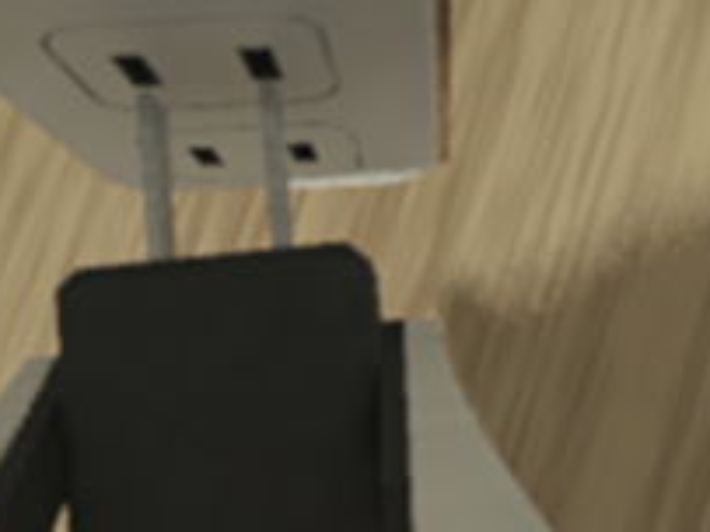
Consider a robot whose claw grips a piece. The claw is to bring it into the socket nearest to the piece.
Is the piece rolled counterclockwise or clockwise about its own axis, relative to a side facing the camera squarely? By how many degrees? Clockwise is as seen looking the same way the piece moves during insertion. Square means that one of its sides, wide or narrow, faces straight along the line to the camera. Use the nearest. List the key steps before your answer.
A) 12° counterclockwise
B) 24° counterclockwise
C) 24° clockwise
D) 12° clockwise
Across its leading end, its midline runs from [145, 101] to [277, 85]
Square to the camera, that would run from [142, 96] to [277, 90]
So it's rolled about 12° counterclockwise
=> A
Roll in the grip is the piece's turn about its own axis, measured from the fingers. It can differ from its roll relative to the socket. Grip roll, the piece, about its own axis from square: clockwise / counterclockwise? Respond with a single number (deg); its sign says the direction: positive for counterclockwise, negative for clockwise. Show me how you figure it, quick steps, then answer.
Across its leading end, its midline runs from [145, 101] to [277, 85]
Square in the fingers, that would run from [145, 101] to [276, 85]
So it's rolled about 1° clockwise
=> -1
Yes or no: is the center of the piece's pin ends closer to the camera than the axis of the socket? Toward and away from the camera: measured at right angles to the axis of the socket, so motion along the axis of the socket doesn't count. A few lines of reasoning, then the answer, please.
Leading end at [210, 93], socket at [198, 67]
Gap along the axis ≈ 0.7 mm
Pushed straight in, it lands at [210, 87]
Its miss has a component of 18.7 px farther from the camera
Scale that way ≈ 3.77 px/mm
Offset = 18.7 / 3.77 = 5.0 mm
=> no
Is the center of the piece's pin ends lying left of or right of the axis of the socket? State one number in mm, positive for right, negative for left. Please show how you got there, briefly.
Leading end at [210, 93], socket at [198, 67]
Gap along the axis ≈ 0.7 mm
Pushed straight in, it lands at [210, 87]
Its miss has a component of 12.1 px right
Scale that way ≈ 9.79 px/mm
Offset = 12.1 / 9.79 = 1.2 mm
=> 1.2
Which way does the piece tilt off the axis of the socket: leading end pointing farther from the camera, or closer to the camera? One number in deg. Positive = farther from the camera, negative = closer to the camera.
-2
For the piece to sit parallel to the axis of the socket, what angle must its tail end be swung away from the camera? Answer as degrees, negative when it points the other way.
-2
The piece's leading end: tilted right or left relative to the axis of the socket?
left
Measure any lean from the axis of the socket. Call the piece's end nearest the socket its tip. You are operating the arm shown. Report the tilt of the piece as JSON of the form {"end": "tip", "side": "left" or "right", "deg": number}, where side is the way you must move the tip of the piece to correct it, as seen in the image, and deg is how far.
{"end": "tip", "side": "right", "deg": 4}
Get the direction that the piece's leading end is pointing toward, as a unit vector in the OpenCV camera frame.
[-0.09, -0.99, 0.11]
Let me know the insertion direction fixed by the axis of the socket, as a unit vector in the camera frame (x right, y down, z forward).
[-0.01, -0.99, 0.15]
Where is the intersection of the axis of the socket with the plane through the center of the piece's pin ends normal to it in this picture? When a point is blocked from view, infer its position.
[198, 74]
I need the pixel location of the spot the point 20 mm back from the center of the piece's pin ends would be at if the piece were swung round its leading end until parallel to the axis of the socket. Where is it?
[209, 279]
